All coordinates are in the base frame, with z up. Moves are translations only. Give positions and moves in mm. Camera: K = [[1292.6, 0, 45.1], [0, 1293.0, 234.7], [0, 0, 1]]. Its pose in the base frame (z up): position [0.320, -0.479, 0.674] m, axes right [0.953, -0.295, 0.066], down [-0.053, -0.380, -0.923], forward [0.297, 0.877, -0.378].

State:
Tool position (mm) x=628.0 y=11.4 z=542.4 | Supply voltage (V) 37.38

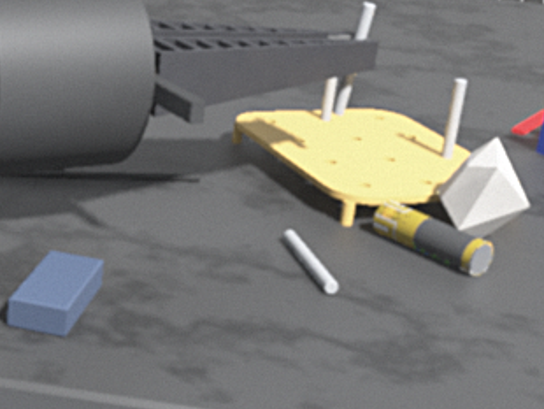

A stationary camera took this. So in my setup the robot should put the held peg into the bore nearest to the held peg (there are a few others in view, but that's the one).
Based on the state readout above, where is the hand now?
x=628.0 y=11.4 z=542.4

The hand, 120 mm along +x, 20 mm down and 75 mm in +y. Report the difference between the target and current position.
x=120.0 y=75.0 z=-20.0
